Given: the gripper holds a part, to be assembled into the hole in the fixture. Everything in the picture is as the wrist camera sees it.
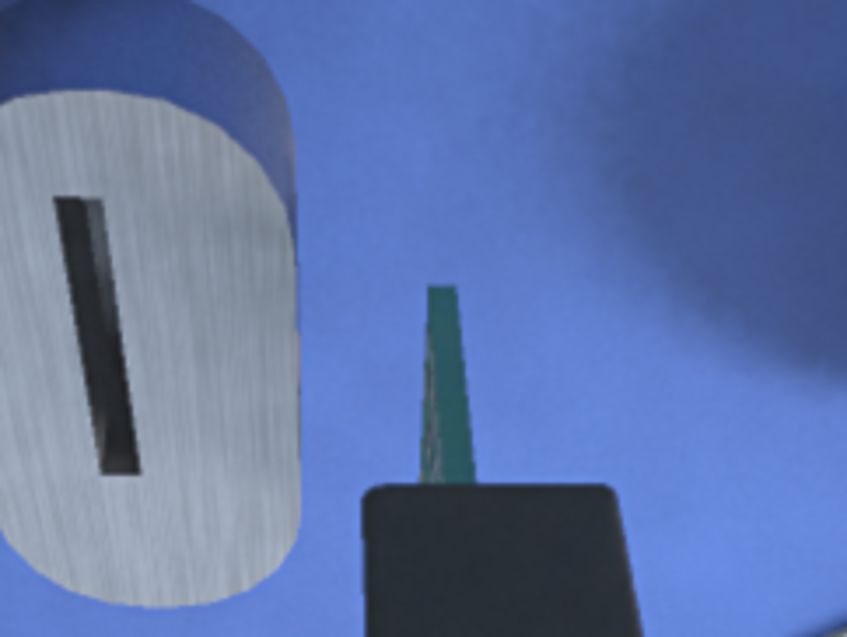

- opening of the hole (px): (101, 348)
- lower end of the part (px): (434, 415)
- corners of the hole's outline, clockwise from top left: (52, 196), (102, 197), (142, 475), (100, 475)
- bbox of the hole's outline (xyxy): [52, 196, 142, 475]
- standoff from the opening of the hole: 1 mm
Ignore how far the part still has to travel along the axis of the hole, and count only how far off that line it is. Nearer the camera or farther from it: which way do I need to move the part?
Nearer the camera.
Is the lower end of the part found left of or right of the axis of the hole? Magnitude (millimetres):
right, 26 mm
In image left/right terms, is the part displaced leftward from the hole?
No
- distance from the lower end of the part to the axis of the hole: 26 mm
